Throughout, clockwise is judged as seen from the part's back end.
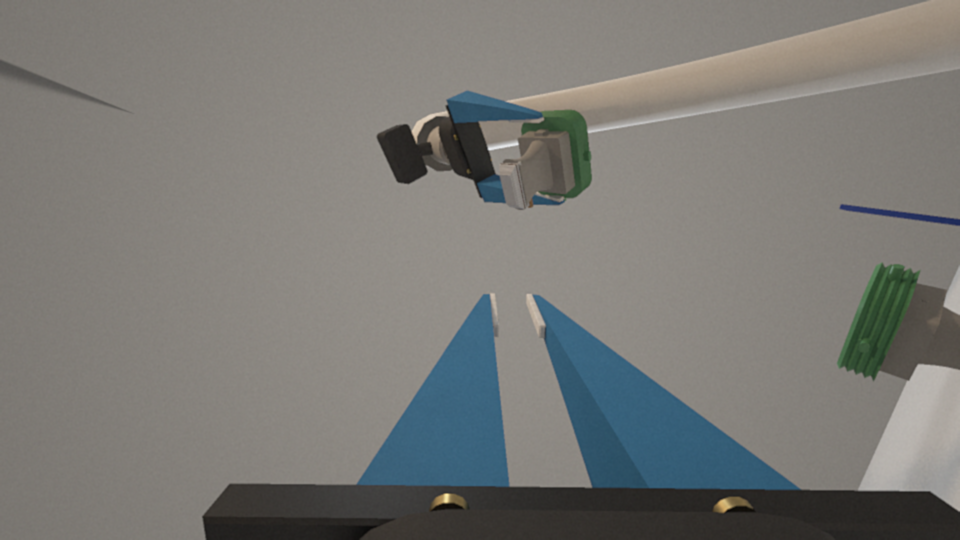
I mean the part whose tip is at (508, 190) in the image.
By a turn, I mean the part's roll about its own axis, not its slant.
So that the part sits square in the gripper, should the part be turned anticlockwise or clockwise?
clockwise
